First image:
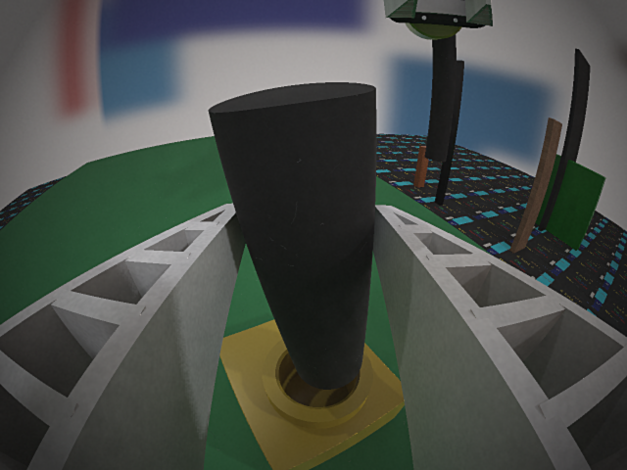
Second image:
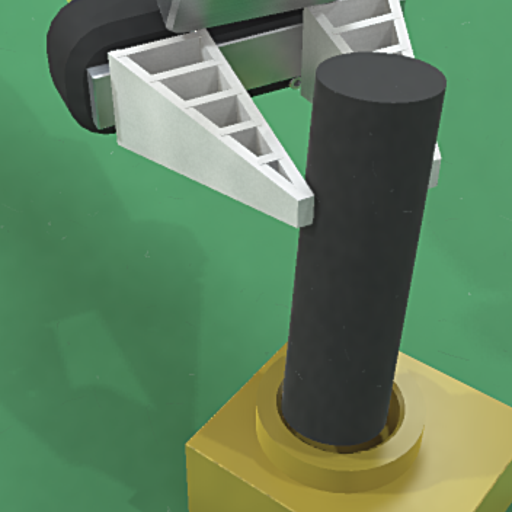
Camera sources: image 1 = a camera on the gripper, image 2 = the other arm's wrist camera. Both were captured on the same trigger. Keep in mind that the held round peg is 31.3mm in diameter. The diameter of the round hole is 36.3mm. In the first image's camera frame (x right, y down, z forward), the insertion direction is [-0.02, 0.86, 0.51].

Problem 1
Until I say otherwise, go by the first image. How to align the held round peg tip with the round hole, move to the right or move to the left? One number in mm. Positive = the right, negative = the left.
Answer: -4.4
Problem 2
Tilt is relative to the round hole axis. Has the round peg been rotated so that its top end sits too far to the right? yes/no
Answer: no
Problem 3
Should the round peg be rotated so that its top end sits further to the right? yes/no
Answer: yes
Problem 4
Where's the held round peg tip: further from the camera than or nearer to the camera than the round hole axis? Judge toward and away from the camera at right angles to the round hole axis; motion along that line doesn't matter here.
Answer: further
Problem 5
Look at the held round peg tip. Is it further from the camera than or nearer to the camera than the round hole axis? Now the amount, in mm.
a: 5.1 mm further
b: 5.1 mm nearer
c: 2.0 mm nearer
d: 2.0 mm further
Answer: a
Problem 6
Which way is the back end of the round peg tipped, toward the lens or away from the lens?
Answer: Toward the lens
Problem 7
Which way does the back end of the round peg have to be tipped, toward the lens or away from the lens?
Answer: Away from the lens
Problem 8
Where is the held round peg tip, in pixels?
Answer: (328, 358)
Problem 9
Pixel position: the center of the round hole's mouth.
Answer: (317, 371)
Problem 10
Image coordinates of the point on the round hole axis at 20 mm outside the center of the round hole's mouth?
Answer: (318, 348)
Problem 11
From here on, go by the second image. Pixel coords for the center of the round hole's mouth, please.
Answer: (340, 402)
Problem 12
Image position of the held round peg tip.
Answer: (333, 409)
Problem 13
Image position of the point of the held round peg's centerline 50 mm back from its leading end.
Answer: (353, 271)
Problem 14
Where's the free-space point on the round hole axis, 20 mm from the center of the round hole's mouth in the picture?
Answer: (344, 358)
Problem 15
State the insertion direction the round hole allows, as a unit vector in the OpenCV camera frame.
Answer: [0.06, 0.74, 0.67]
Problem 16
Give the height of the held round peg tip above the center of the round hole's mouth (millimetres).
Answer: 4.1 mm
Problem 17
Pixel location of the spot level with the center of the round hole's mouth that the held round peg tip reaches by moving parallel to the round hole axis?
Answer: (332, 418)
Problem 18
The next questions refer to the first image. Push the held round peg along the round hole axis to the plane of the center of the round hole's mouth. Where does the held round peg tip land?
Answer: (327, 362)
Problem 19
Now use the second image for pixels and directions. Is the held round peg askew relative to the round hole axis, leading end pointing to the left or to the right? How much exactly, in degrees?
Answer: left, 1.8 degrees
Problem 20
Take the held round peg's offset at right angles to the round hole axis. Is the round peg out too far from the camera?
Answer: No
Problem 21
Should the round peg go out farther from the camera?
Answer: Yes
